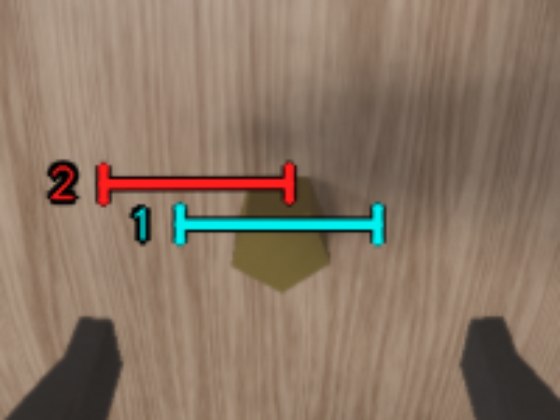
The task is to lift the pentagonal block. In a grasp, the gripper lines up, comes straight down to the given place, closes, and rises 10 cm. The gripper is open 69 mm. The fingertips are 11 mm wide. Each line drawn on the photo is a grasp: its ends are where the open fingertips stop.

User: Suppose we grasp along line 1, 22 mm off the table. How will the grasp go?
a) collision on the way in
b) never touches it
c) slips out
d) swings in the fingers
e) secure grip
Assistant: e
